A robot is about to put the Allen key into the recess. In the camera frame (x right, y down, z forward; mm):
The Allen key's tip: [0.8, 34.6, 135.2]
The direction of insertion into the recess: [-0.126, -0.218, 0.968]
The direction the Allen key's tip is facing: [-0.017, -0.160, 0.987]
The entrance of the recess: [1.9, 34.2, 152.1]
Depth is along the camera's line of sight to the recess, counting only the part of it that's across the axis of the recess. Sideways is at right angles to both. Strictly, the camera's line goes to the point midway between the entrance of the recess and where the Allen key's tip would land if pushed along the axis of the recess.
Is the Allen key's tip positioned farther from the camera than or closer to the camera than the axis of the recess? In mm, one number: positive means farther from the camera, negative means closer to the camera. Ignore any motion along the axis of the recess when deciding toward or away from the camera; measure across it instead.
-4.1
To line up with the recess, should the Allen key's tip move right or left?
Right
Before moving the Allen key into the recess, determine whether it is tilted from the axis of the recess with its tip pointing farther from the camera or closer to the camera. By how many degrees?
Farther, 5°
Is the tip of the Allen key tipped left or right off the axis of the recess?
Right
